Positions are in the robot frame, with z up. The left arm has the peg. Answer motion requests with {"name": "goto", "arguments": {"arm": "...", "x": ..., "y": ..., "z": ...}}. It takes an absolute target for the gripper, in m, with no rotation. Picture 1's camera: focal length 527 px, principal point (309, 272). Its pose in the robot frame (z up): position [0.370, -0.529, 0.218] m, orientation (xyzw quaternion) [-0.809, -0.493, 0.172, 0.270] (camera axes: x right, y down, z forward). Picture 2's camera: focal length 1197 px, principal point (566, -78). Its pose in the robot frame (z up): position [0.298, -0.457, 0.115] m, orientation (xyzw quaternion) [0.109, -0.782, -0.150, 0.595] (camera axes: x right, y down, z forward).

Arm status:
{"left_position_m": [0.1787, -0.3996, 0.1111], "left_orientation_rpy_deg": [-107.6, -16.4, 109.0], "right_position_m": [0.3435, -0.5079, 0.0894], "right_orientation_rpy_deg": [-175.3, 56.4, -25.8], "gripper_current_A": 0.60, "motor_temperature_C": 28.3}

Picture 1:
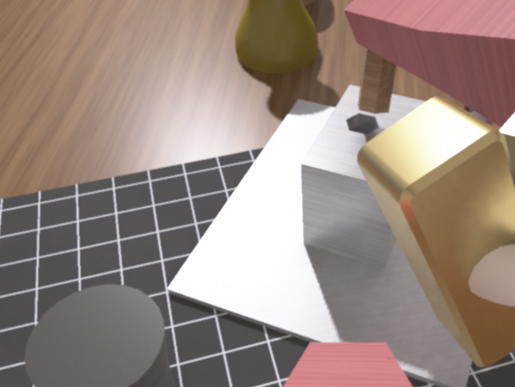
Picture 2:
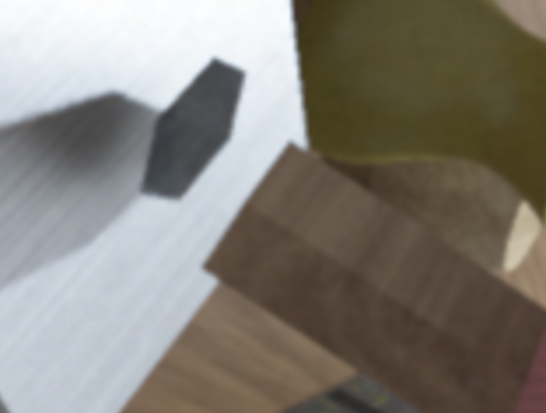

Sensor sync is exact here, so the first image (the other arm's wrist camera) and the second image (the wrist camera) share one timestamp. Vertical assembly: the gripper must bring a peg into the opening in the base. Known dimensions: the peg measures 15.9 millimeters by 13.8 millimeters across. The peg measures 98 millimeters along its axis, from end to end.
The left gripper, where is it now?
[0.1787, -0.3996, 0.1111]

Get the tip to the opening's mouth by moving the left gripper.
{"name": "goto", "arguments": {"arm": "left", "x": 0.1752, "y": -0.4025, "z": 0.1016}}

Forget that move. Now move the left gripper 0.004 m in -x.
{"name": "goto", "arguments": {"arm": "left", "x": 0.1747, "y": -0.3996, "z": 0.1111}}
